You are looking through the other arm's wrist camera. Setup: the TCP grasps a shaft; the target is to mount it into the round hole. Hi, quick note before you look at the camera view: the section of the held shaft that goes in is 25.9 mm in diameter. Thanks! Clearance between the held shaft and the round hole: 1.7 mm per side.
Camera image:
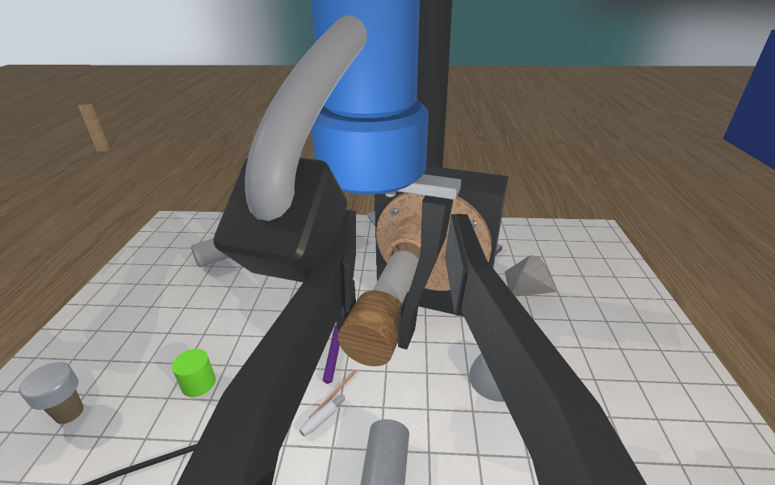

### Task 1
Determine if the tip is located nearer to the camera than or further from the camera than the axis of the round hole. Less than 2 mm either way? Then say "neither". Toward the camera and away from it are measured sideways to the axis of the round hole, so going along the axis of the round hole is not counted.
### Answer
further
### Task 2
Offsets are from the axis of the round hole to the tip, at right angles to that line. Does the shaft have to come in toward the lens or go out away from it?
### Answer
in
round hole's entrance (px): [408, 259]
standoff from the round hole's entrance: 1.4 mm
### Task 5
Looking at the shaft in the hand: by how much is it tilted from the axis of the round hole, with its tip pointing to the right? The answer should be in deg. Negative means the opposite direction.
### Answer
0
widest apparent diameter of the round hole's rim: 36 px
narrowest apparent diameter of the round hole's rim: 28 px
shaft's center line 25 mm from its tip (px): [396, 282]
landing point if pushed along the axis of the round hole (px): [406, 262]
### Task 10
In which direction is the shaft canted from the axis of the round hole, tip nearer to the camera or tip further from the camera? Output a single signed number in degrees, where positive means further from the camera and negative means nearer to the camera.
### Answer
0
